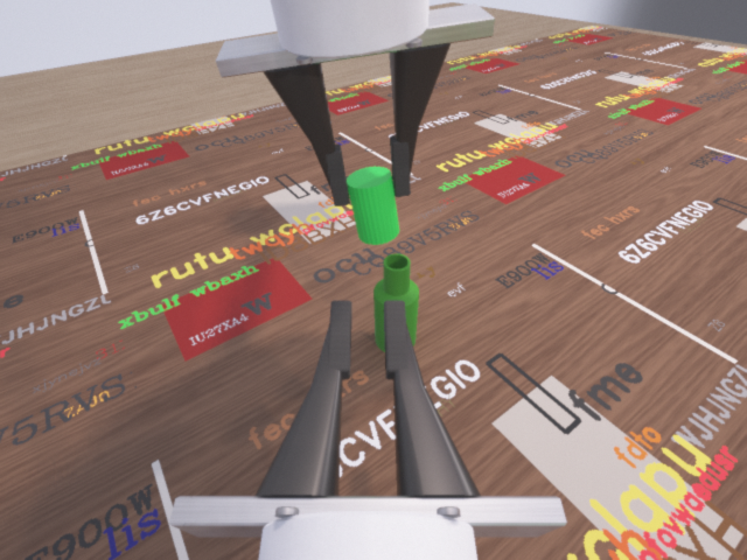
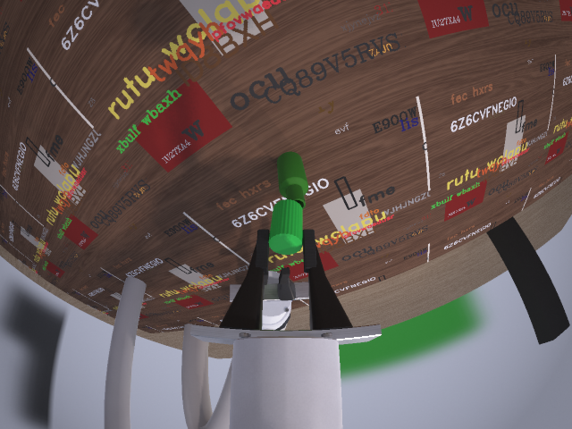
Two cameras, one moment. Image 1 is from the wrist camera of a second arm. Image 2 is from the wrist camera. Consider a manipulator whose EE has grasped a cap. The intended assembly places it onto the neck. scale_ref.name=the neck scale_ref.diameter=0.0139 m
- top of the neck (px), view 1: (396, 261)
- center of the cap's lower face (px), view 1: (378, 232)
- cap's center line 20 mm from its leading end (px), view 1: (372, 197)
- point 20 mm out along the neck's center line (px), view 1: (397, 229)
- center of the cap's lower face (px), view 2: (287, 210)
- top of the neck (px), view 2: (296, 205)
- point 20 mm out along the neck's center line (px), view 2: (299, 225)
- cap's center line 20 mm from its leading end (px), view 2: (286, 231)
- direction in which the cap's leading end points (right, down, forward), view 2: [0.05, -0.69, 0.72]
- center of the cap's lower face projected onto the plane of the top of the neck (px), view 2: (286, 198)
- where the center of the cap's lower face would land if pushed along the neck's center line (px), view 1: (379, 253)
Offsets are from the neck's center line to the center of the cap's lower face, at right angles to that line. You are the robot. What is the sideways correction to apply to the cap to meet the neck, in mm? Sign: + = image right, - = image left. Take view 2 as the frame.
+6.9 mm
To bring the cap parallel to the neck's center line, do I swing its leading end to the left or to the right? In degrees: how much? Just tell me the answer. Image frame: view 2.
left, 7.2°
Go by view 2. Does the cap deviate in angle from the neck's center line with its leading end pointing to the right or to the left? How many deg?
right, 7.2°
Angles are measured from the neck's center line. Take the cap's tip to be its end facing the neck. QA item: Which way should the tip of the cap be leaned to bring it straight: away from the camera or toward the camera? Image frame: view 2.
The tip should be leaned 3.2° toward the camera.
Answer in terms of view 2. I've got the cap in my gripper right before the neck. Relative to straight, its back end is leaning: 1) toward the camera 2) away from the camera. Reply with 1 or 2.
1
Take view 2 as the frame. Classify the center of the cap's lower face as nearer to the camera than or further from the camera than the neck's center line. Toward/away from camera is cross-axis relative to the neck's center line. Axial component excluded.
nearer
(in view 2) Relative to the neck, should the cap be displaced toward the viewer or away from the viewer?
Away from the viewer
